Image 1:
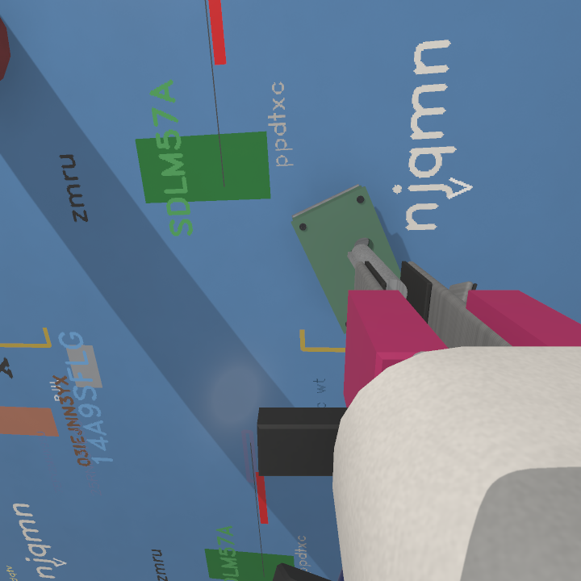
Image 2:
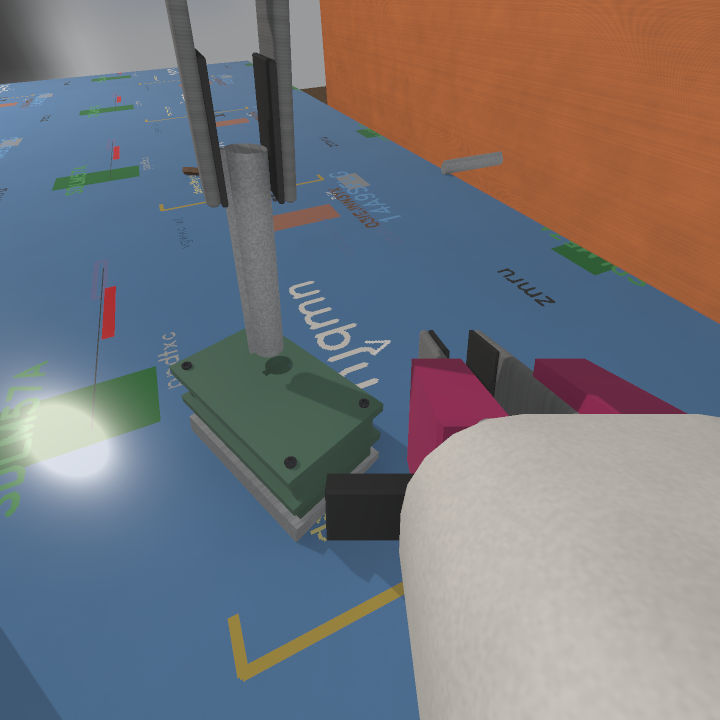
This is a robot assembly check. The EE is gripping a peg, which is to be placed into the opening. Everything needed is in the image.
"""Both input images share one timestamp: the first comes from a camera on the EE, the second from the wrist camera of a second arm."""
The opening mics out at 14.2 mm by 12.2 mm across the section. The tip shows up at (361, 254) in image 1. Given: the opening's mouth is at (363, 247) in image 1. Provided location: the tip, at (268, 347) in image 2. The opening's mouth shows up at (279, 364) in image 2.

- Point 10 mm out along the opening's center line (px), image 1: (366, 250)
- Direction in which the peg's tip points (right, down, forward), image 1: [0.00, -0.31, 0.95]
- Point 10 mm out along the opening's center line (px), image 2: (276, 347)
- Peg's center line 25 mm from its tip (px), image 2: (262, 295)
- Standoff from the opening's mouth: 12.0 mm
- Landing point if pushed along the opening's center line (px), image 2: (272, 369)
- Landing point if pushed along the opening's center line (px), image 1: (358, 250)
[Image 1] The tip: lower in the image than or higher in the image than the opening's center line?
Lower
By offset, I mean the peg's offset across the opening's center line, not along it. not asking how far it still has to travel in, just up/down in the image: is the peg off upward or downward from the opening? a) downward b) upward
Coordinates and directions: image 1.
a
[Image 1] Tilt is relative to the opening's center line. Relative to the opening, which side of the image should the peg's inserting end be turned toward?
Right
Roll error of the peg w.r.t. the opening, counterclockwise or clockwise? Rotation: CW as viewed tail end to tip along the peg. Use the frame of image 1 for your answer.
Clockwise
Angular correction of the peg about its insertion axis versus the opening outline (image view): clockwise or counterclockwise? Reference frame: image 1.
counterclockwise
